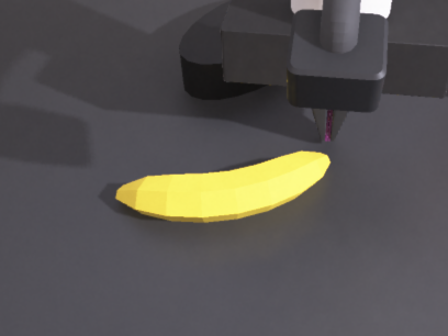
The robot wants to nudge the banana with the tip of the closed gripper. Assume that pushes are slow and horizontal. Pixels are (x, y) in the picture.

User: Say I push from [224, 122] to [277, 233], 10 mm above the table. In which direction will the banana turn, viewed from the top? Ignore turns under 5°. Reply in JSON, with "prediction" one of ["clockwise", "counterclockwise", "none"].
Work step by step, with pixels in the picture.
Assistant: In the picture, it goes mostly down.
The center of mass is at [231, 189].
The push's line passes right of the center of mass.
Pushing down, right of the center of mass, turns it clockwise.
Answer: {"prediction": "clockwise"}
